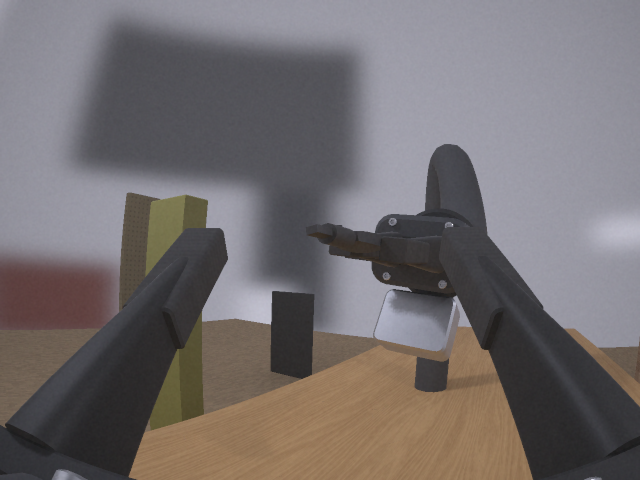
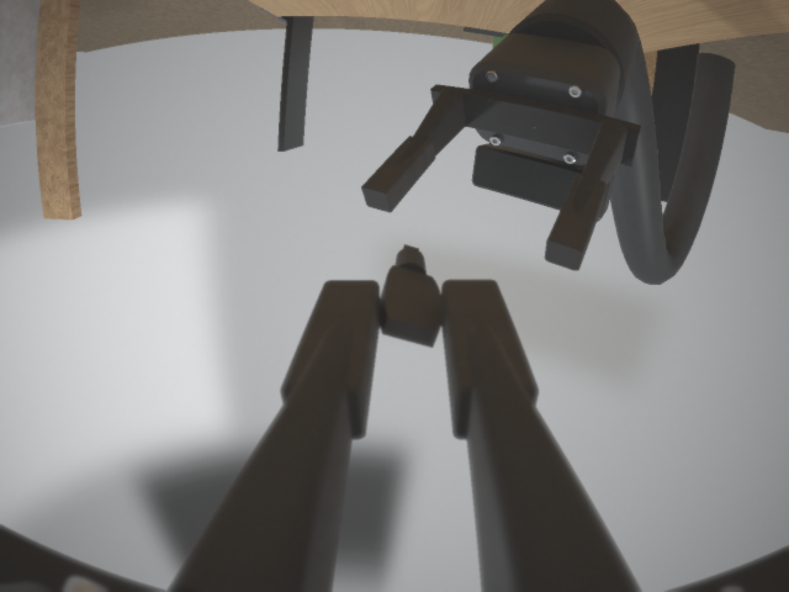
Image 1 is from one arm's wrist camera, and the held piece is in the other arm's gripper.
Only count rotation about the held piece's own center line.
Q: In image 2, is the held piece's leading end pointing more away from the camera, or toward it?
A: Away

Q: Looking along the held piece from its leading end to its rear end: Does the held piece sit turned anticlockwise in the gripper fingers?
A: Yes
